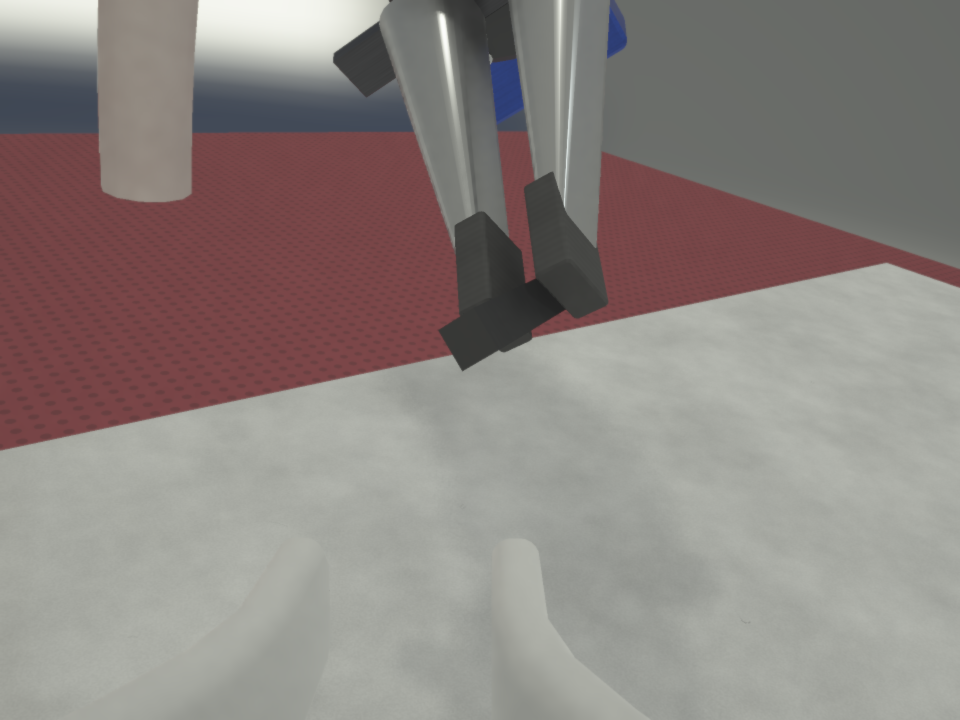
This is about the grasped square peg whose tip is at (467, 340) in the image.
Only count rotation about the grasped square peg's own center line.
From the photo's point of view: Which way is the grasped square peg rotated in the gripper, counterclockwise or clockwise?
counterclockwise

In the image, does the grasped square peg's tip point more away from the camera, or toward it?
toward
